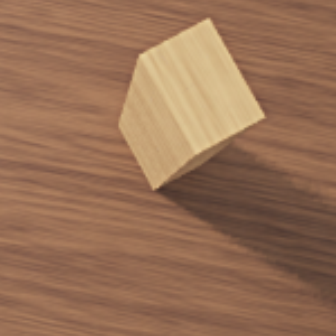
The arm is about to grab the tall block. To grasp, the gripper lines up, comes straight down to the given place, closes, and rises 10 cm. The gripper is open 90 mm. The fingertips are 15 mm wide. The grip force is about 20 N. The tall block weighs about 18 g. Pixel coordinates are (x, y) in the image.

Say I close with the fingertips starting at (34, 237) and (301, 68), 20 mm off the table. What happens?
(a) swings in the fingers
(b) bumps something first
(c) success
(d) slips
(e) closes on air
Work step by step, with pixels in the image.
Way in: clear.
The fingers overlap it by 57 mm from their tips.
Width at the pads: 17 mm
Once gripped, the pads press on it about 10° from head-on.
Weight: about 18 g
Center of mass: (175, 122), 7 mm horizontally from the middle of where it's gripped
The pads can hold that.
Answer: c
